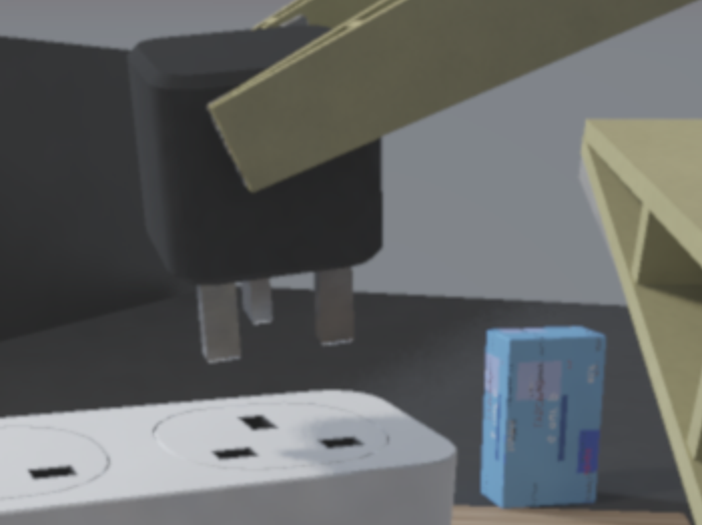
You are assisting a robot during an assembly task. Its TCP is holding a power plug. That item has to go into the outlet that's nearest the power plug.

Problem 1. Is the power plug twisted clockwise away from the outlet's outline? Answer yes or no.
Yes

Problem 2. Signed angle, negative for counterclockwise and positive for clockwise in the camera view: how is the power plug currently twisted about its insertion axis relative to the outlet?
7.3°

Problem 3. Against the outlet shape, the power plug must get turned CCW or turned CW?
CCW

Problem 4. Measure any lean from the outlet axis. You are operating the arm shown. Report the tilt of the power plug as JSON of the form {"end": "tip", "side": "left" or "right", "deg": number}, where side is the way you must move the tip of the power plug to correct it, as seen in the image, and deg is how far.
{"end": "tip", "side": "left", "deg": 4.4}

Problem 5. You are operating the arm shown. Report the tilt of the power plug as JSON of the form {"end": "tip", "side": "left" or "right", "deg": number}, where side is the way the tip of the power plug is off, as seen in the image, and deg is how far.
{"end": "tip", "side": "right", "deg": 4.4}

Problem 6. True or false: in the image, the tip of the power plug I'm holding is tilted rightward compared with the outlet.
True

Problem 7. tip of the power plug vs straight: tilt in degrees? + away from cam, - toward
+9.6°

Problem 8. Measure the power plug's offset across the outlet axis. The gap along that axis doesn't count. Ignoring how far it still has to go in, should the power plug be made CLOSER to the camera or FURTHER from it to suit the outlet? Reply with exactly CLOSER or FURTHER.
CLOSER

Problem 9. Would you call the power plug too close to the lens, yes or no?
No

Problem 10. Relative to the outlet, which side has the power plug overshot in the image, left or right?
Left
